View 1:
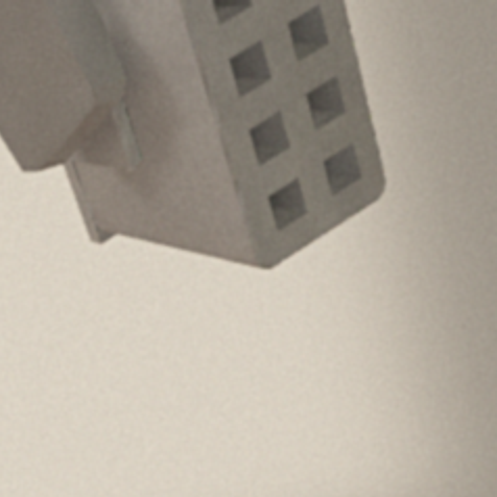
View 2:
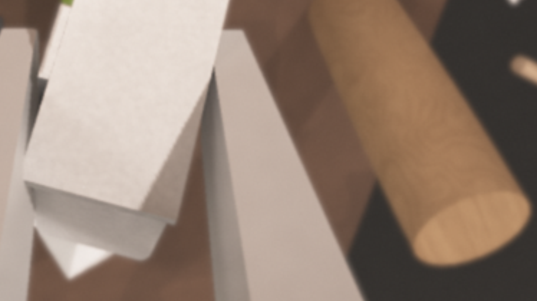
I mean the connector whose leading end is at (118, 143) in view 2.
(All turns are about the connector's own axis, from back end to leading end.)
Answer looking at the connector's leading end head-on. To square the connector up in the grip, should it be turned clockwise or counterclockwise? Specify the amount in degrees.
clockwise, 14.2 degrees

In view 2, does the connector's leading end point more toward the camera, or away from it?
away
